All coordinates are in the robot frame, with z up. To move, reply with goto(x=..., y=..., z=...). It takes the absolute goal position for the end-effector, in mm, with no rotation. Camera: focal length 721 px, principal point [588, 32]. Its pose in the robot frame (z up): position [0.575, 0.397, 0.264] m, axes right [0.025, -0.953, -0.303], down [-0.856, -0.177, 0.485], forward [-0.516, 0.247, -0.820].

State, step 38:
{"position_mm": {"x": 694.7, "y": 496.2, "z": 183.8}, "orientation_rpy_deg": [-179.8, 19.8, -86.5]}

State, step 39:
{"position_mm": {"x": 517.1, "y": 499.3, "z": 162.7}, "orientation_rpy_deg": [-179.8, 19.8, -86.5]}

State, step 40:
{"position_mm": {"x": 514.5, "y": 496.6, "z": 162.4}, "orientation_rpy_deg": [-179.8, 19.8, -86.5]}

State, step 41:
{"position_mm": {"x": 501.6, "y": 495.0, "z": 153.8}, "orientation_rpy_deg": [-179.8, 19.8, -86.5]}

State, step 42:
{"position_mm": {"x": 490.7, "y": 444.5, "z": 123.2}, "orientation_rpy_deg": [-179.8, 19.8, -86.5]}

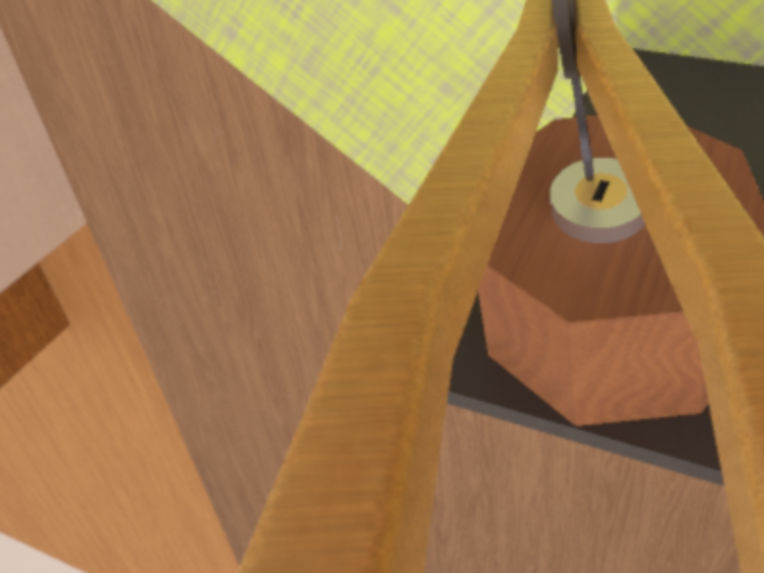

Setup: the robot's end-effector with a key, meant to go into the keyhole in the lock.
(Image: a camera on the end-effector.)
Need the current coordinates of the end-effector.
{"x": 490.7, "y": 444.5, "z": 123.2}
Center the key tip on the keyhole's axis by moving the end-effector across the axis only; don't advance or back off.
goto(x=490.9, y=440.8, z=126.3)
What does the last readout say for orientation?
[-179.8, 19.8, -86.5]
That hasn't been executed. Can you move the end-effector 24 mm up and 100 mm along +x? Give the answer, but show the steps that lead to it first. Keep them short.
Now at {"x": 490.7, "y": 444.5, "z": 123.2}
Move by {"x": 100.0, "y": 0.0, "z": 24.0}
x: 490.7 + 100.0 = 590.7
y: 444.5 + 0.0 = 444.5
z: 123.2 + 24.0 = 147.2
=> goto(x=590.7, y=444.5, z=147.2)
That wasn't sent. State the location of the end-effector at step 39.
{"x": 517.1, "y": 499.3, "z": 162.7}
